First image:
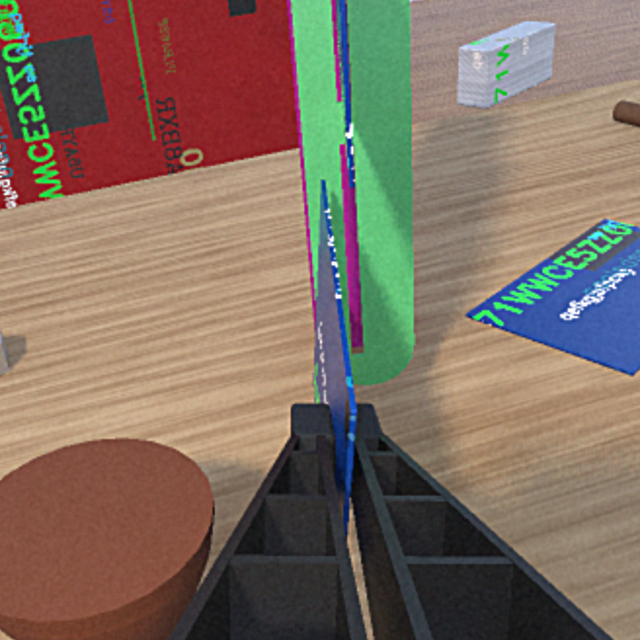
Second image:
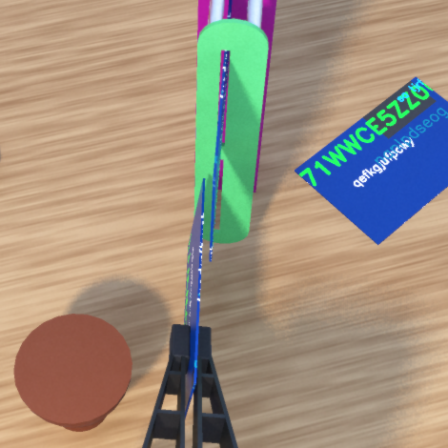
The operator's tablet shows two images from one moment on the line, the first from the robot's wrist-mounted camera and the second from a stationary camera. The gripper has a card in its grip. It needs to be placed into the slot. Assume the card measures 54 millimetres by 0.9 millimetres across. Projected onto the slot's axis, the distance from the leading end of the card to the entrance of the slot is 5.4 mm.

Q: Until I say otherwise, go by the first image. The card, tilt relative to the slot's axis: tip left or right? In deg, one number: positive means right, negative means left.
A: -2
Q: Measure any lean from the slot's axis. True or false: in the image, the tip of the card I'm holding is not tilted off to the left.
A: False
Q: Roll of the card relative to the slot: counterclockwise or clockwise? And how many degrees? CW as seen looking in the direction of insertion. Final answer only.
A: Clockwise, 6°
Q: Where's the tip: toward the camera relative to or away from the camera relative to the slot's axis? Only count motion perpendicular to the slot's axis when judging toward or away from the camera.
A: Away
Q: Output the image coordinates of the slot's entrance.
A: (352, 258)
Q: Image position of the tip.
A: (318, 288)
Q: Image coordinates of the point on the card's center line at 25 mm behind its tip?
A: (323, 343)
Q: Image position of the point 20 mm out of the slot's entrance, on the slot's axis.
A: (355, 298)
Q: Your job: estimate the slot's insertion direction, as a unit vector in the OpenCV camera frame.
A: [0.05, -0.54, 0.84]
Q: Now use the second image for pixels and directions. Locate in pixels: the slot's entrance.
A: (217, 197)
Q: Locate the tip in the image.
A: (196, 213)
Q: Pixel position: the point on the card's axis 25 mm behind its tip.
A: (193, 266)
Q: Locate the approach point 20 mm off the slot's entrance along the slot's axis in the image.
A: (214, 239)
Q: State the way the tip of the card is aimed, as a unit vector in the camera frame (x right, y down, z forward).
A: [0.04, -0.84, 0.54]
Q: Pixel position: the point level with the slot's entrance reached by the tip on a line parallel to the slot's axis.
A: (197, 202)
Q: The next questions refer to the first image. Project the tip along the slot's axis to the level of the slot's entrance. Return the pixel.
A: (318, 277)
